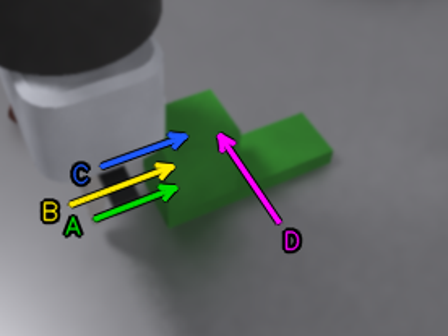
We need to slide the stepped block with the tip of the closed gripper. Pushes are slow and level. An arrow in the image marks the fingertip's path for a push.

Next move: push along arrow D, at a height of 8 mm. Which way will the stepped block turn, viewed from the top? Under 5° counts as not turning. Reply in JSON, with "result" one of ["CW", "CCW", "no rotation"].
{"result": "CCW"}
